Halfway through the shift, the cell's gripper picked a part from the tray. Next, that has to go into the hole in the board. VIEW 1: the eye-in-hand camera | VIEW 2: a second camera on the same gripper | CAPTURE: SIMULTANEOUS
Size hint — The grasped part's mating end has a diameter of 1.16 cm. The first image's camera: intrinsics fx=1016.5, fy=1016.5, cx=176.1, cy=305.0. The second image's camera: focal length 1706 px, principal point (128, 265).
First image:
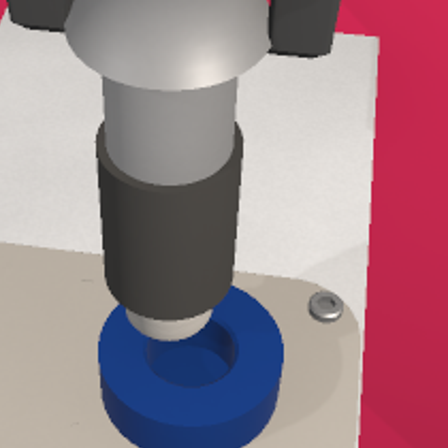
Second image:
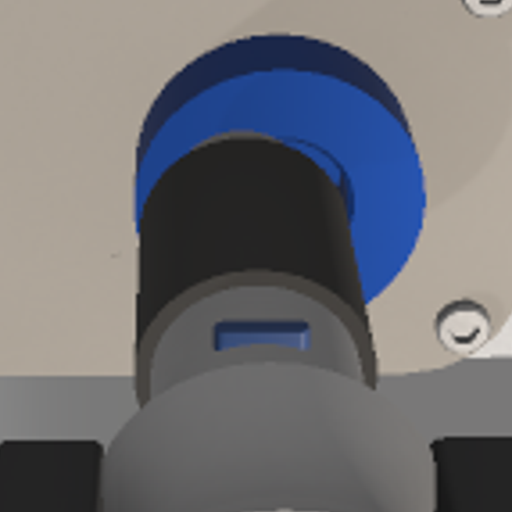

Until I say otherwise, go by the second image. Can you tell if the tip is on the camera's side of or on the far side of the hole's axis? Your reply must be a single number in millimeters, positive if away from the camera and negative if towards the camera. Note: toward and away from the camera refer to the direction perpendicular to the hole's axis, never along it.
-3.5

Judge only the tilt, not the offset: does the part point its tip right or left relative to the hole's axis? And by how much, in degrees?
0°
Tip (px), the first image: (168, 307)
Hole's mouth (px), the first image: (190, 347)
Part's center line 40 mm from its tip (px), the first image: (170, 61)
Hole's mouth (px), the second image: (279, 206)
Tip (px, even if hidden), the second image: (240, 192)
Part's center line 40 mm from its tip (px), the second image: (263, 468)
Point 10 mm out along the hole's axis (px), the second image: (286, 260)
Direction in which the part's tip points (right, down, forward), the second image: [0.02, -0.46, 0.89]
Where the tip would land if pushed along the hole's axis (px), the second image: (238, 173)
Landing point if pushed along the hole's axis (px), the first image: (168, 325)

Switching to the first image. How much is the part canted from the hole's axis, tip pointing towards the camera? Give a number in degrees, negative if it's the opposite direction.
0
